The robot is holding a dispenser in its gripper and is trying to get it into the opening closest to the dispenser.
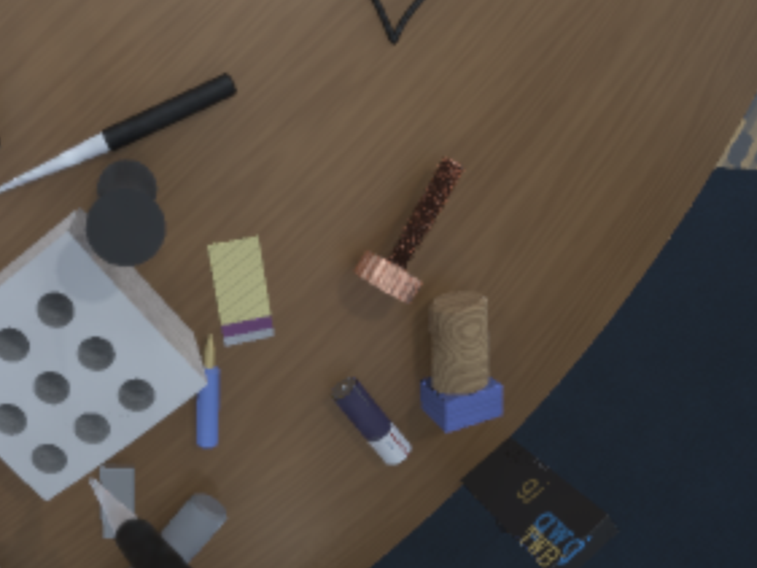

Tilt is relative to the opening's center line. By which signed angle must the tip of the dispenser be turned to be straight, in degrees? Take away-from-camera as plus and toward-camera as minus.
-17°
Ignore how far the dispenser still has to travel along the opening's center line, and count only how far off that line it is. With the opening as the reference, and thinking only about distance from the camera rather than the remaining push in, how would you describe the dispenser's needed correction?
Closer to the camera
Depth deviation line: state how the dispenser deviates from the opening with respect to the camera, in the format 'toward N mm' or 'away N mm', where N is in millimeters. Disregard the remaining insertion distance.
away 4.4 mm
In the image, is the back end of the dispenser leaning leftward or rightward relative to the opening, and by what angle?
Rightward, 12°
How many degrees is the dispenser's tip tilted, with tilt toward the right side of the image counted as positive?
-12°
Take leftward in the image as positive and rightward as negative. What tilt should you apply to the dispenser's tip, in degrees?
-12°
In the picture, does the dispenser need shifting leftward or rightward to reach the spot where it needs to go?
It needs shifting leftward.
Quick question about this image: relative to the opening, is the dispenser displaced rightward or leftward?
It's displaced rightward.
